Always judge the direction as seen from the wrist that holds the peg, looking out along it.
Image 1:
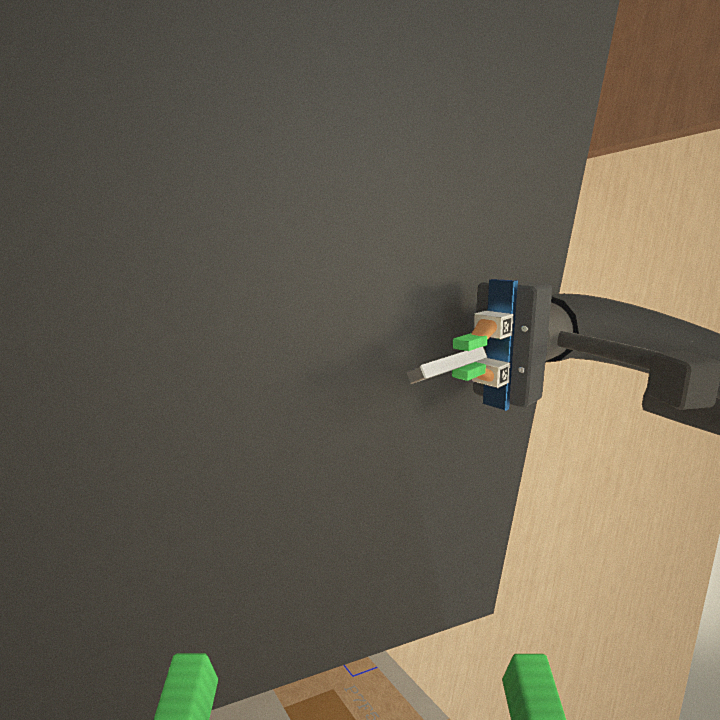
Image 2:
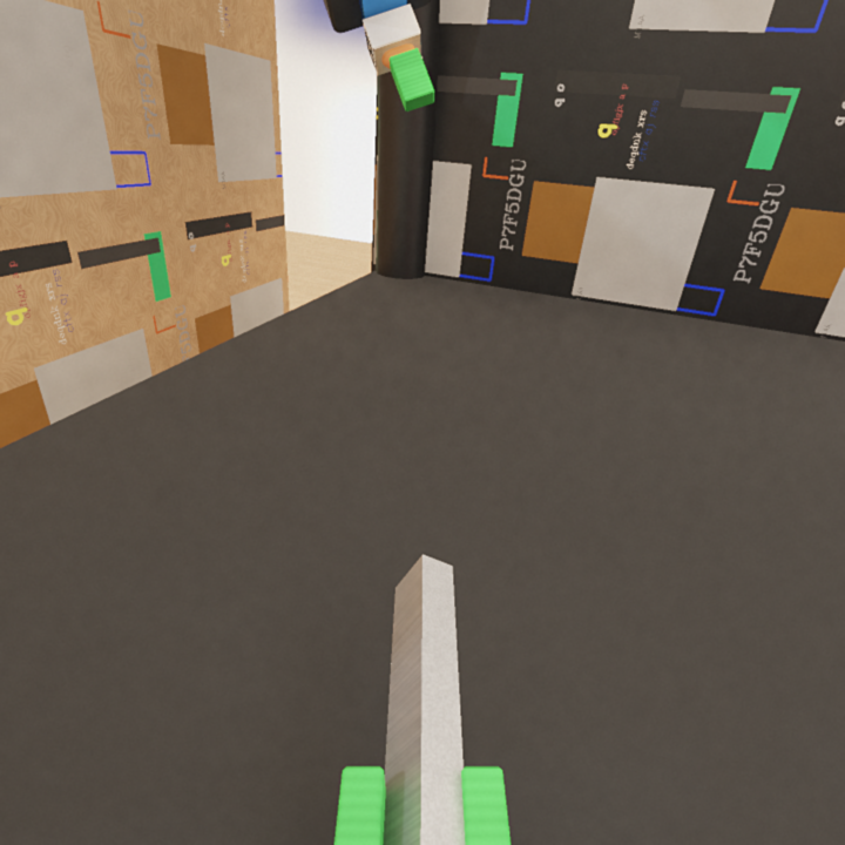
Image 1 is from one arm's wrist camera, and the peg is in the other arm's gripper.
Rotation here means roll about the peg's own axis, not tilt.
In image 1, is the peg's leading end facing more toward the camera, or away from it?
Toward
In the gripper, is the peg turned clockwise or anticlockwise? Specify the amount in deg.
29° clockwise
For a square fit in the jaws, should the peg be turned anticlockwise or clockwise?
Anticlockwise
